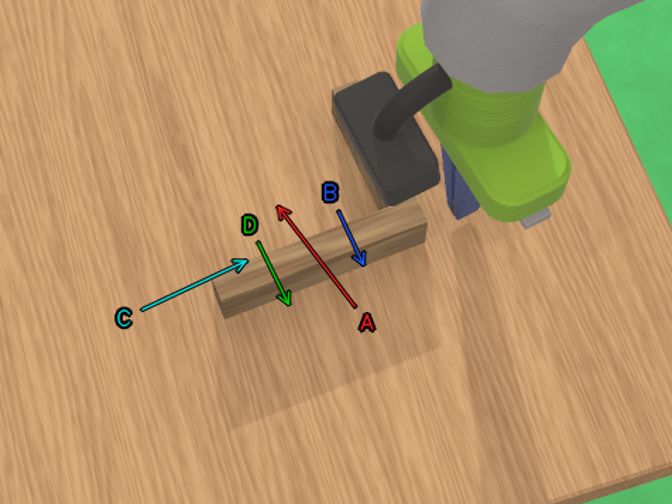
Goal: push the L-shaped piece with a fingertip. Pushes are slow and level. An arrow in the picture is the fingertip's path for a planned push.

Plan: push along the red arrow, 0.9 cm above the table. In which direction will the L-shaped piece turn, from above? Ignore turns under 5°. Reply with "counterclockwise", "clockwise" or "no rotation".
clockwise
